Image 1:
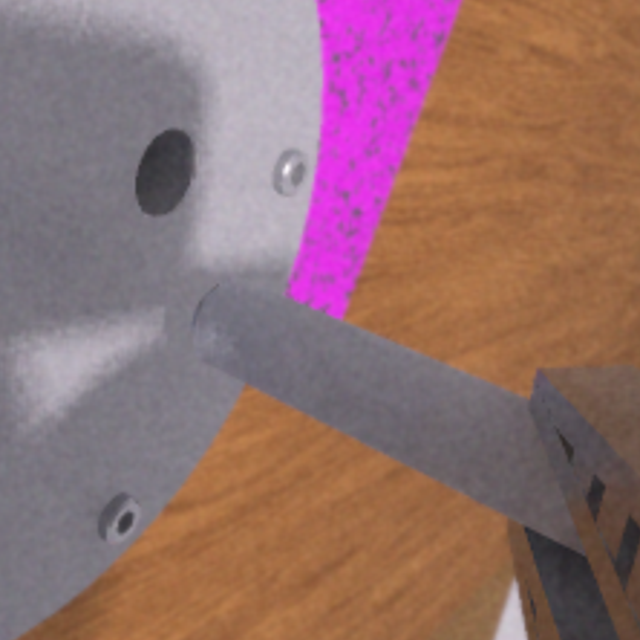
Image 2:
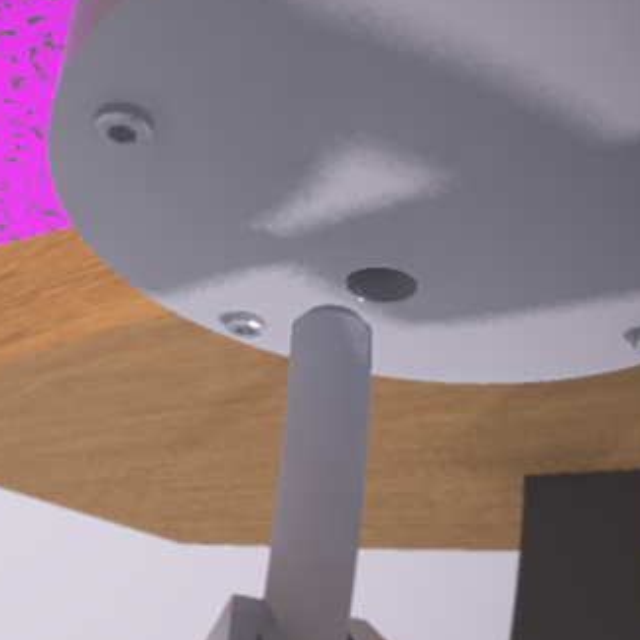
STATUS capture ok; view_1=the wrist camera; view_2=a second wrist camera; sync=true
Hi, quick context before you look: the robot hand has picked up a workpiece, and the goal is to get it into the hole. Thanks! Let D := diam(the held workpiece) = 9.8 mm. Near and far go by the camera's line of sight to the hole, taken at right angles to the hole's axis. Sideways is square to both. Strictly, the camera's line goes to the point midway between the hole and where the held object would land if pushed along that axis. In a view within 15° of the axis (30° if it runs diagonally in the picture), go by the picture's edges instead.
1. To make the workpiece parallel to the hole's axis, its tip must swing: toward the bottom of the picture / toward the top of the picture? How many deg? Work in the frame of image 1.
0 degrees

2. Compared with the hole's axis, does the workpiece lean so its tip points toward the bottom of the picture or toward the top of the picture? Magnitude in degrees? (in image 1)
0 degrees

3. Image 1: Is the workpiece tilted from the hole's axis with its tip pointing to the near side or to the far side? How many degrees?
1 degree to the far side

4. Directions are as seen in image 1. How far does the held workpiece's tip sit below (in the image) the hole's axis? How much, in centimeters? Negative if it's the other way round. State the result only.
1.26

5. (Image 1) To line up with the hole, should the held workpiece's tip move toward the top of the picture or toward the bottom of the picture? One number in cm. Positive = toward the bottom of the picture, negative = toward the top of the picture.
-1.26

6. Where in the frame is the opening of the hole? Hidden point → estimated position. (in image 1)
[167, 173]

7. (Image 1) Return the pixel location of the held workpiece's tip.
[211, 314]

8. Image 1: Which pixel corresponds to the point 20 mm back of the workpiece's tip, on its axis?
[373, 389]

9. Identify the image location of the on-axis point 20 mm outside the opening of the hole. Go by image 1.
[319, 226]

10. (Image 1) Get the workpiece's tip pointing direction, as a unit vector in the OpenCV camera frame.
[-0.73, -0.30, 0.61]

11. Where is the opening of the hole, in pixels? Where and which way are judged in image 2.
[381, 286]

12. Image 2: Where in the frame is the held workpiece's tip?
[332, 316]

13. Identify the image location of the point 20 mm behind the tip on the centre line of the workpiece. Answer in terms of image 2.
[321, 480]

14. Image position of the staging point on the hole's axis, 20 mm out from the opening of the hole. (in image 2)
[374, 427]

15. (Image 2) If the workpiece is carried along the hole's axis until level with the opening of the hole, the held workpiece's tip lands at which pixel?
[335, 241]

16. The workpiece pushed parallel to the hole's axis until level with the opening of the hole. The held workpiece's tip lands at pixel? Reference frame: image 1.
[140, 282]
